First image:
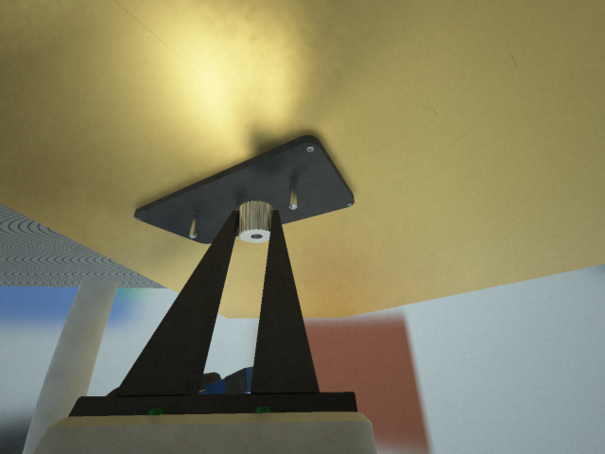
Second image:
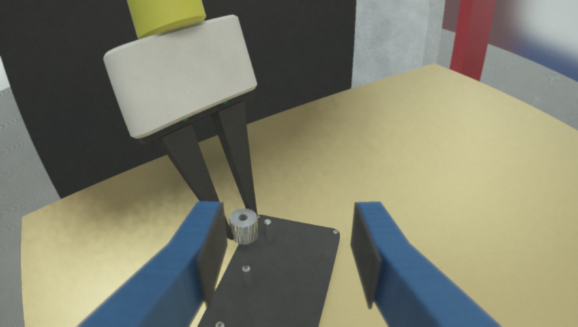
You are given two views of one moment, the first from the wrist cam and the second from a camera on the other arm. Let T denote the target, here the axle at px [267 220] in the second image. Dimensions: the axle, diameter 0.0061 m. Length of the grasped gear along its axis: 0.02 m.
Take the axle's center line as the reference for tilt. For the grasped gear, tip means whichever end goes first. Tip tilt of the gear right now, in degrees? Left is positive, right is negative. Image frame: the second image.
+4°

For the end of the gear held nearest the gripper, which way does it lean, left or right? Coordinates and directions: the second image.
right

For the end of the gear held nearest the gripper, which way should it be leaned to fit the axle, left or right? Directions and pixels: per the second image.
left

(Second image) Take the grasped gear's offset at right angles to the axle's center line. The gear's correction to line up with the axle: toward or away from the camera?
Away

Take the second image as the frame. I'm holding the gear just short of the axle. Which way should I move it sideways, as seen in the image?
Right.

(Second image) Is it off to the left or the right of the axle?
left
